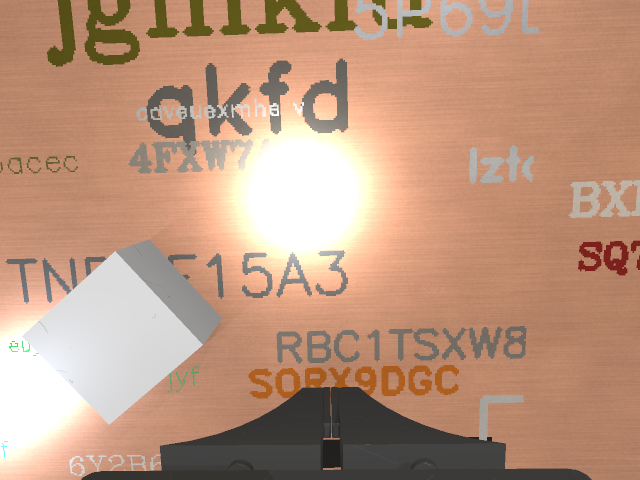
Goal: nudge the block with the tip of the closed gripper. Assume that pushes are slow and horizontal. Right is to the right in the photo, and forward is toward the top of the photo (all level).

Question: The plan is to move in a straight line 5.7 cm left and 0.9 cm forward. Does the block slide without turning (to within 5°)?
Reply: No

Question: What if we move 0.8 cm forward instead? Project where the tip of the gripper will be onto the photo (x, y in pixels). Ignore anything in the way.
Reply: [330, 368]

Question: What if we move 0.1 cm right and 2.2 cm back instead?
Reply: [332, 456]
